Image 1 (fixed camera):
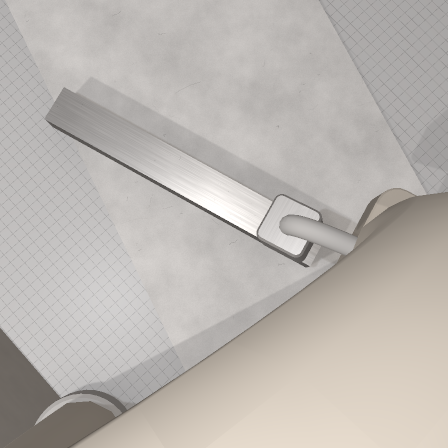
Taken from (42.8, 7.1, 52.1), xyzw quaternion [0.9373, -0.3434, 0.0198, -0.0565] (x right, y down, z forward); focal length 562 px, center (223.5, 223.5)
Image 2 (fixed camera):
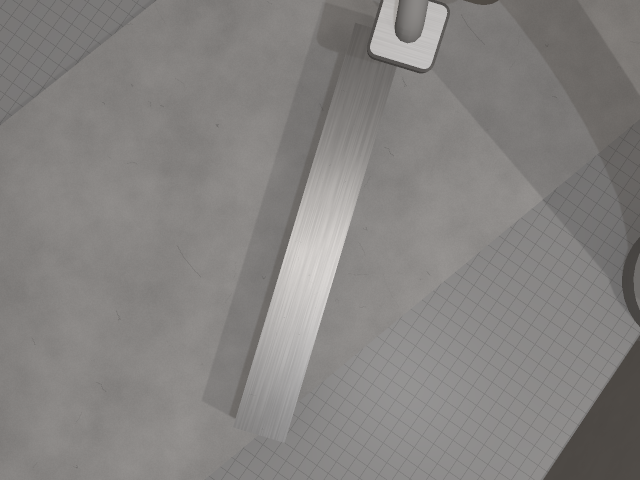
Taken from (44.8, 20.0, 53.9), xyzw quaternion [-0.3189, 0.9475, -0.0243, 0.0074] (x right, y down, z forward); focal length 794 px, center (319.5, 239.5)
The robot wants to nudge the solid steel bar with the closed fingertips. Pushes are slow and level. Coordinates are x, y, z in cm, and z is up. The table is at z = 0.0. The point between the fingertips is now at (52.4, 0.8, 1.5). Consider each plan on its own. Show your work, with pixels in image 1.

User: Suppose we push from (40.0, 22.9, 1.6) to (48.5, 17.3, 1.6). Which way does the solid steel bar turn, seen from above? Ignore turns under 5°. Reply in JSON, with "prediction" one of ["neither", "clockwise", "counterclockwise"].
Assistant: Center of mass: (185, 177)
Path: (90, 178) to (201, 165)
Looking along the push, its line passes 0.9 cm left of the center of mass.
Pushing on the left turns it clockwise.
Answer: {"prediction": "clockwise"}

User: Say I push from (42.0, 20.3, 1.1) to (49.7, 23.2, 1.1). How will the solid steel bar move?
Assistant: Center of mass: (185, 177)
Path: (126, 186) to (170, 112)
Looking along the push, its line passes 4.4 cm left of the center of mass.
Pushing on the left turns it clockwise.
Answer: It slides, and turns clockwise by about 30° (seen from above).
